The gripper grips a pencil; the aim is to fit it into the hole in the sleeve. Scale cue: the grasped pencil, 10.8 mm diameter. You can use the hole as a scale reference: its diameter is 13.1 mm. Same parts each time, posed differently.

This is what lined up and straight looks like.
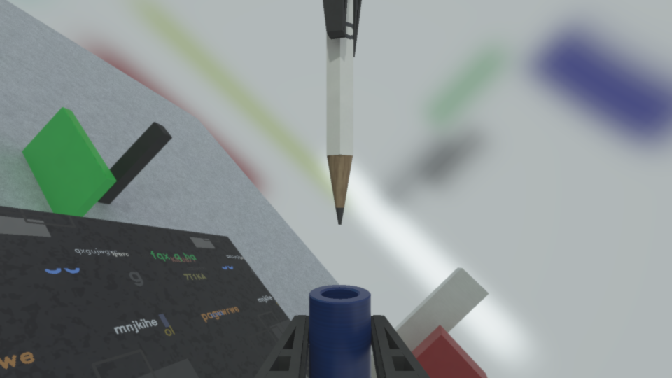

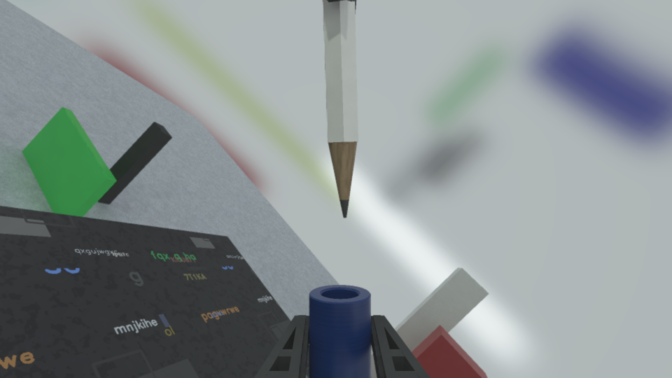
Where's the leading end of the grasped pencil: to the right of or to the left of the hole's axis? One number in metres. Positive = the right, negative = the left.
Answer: 0.0017
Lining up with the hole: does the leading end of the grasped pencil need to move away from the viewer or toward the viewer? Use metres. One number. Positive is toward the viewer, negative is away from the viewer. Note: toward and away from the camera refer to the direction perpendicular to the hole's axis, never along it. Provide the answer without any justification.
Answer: -0.0100
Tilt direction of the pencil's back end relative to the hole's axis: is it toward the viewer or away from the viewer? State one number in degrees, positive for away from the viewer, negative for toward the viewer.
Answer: -8
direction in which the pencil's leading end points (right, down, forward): [0.04, 0.99, 0.12]

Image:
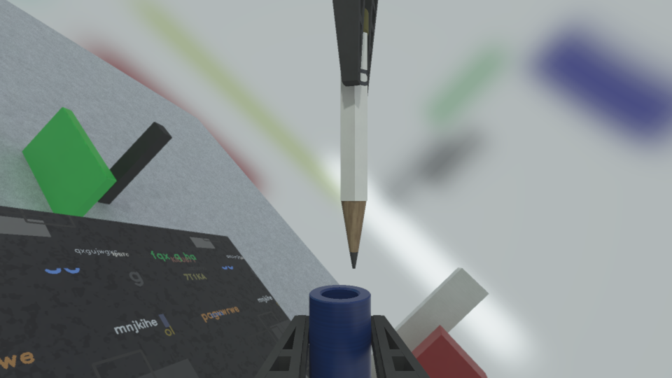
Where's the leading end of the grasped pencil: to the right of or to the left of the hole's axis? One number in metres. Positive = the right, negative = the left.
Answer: 0.0050
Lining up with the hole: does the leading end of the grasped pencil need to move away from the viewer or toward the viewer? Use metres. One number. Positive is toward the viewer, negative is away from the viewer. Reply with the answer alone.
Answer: 0.0017
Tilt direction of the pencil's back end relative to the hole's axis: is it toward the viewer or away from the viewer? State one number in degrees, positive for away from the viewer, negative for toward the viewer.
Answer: 0
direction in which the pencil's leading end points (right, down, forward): [0.00, 1.00, -0.02]

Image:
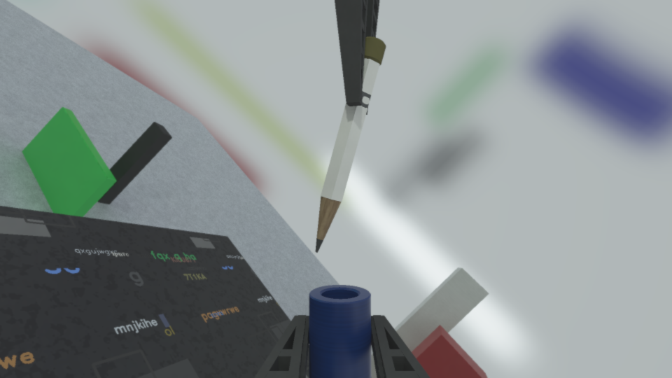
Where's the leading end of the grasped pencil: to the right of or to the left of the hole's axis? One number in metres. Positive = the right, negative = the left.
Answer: -0.0091
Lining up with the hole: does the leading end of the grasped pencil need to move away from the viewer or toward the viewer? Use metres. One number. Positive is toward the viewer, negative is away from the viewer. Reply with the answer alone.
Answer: 0.0268
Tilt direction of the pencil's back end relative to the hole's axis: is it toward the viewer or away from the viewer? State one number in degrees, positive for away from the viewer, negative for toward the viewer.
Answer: -4
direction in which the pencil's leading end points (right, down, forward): [-0.26, 0.96, 0.04]

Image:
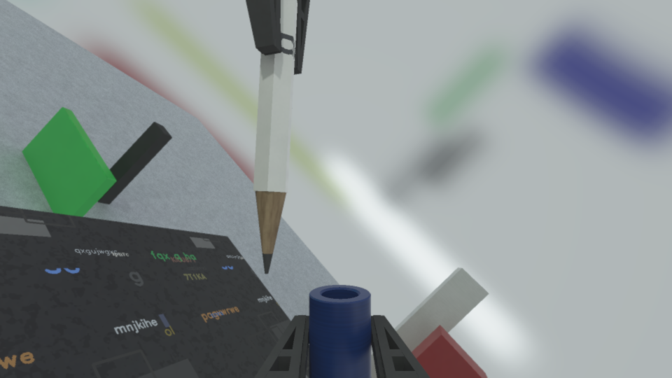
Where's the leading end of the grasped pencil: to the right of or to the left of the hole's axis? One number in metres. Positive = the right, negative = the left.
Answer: -0.0236
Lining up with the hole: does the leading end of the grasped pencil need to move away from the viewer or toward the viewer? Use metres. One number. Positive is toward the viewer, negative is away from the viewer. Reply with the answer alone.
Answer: -0.0173
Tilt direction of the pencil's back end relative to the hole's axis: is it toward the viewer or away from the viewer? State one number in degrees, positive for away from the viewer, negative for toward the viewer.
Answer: 1
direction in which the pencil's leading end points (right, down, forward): [-0.05, 1.00, -0.04]

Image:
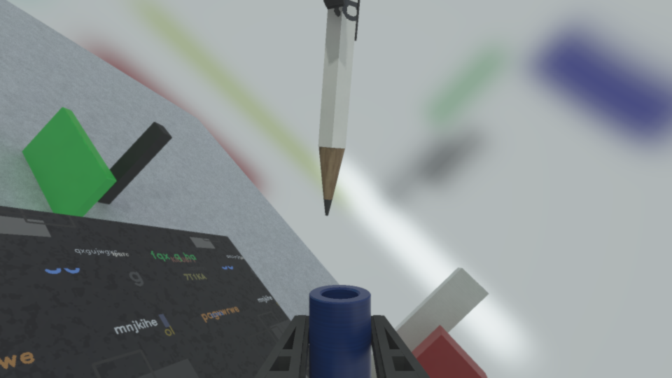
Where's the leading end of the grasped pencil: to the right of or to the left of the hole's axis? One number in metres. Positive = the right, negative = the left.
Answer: -0.0047
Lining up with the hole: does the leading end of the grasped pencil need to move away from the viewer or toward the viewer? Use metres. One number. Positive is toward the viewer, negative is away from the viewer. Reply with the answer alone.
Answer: 0.0009
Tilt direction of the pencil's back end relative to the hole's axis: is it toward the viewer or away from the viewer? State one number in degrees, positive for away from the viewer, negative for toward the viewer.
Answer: -10
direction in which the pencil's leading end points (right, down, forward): [-0.08, 0.99, 0.15]

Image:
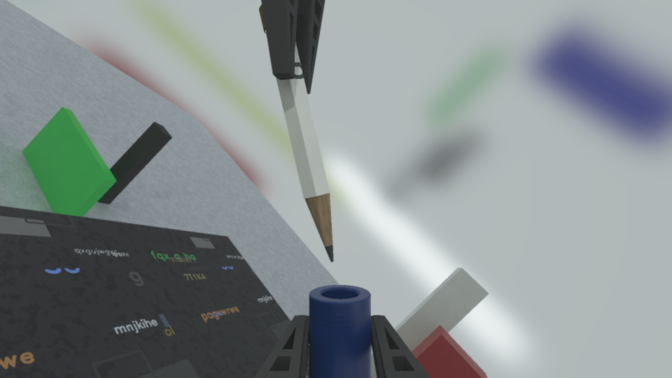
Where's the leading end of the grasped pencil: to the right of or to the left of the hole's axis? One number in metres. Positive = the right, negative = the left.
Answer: -0.0027
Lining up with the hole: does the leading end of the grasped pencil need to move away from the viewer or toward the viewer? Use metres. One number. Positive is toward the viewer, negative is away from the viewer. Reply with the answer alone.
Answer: 0.0013
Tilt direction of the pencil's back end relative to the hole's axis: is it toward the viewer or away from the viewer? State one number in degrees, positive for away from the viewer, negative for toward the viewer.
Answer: -3
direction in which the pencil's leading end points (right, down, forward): [0.22, 0.97, 0.02]

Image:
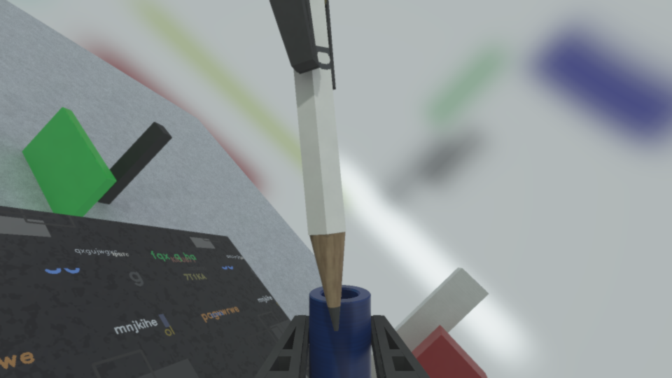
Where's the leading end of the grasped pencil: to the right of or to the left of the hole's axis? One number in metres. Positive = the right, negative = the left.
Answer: -0.0011
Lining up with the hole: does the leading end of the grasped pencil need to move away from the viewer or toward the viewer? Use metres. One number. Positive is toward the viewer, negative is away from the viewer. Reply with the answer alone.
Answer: -0.0347
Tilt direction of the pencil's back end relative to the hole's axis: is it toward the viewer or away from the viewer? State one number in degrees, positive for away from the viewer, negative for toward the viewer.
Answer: 2
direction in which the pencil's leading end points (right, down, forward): [0.09, 0.99, -0.06]
